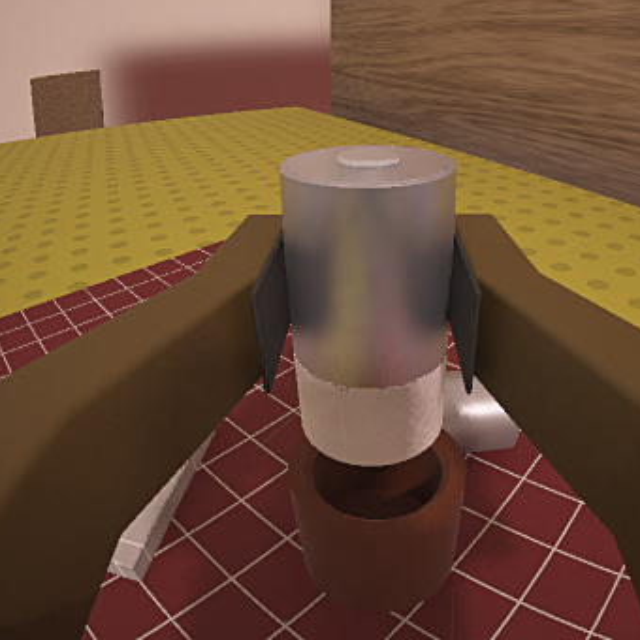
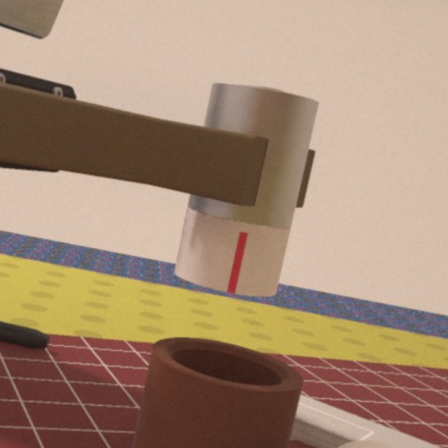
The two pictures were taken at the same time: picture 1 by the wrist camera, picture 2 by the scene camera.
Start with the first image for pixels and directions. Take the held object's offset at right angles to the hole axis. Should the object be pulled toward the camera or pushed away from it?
pushed

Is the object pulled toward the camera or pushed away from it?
pulled

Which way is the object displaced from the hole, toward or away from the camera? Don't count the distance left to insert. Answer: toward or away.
toward

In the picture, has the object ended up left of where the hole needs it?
Yes

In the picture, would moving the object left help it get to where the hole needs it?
No

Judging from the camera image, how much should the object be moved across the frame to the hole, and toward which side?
0.9 mm toward the right
